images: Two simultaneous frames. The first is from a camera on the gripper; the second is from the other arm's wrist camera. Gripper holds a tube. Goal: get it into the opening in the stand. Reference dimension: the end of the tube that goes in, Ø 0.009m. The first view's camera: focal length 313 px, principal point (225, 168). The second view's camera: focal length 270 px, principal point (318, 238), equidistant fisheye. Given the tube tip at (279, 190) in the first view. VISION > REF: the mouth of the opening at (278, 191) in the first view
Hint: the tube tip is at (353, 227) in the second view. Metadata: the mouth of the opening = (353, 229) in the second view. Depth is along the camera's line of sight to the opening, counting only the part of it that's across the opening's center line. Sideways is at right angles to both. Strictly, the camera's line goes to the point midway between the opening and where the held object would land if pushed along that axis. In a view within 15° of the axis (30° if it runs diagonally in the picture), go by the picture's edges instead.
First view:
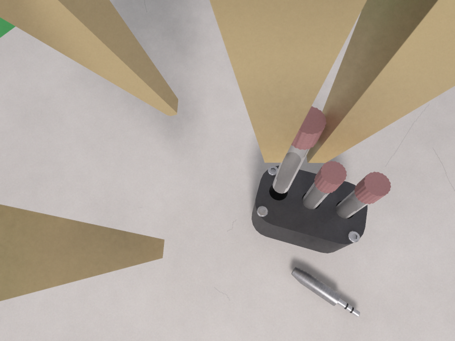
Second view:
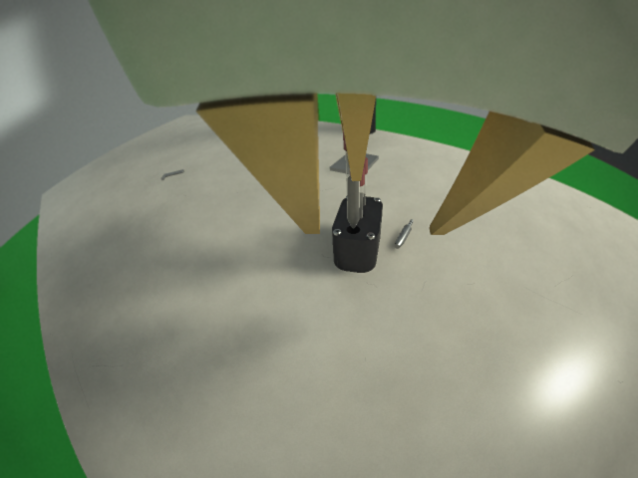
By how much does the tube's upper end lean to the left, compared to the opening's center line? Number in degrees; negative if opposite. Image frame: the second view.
0
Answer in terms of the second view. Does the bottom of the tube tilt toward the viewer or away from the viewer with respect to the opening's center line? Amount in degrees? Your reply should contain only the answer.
0°
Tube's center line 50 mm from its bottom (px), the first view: (296, 150)
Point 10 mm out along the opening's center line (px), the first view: (281, 185)
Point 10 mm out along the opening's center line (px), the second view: (353, 218)
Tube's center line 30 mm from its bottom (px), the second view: (353, 192)
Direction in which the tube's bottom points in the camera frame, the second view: [0.08, 0.76, 0.64]
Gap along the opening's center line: 2.2 mm
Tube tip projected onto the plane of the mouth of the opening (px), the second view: (353, 229)
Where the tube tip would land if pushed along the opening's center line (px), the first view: (278, 191)
